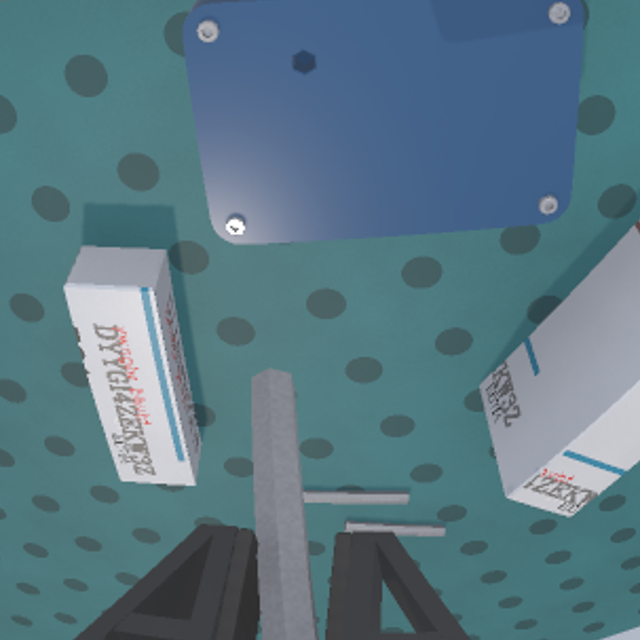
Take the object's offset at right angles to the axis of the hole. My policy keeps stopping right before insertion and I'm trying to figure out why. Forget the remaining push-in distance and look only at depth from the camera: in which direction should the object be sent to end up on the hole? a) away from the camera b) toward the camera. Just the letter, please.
a
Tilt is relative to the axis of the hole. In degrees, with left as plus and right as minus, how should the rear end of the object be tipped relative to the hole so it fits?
+4.6°
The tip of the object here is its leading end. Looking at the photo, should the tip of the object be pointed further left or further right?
It should be pointed further right.
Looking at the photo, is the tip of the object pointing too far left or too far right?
It's pointing too far left.
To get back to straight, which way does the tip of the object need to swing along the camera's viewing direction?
Away from the camera
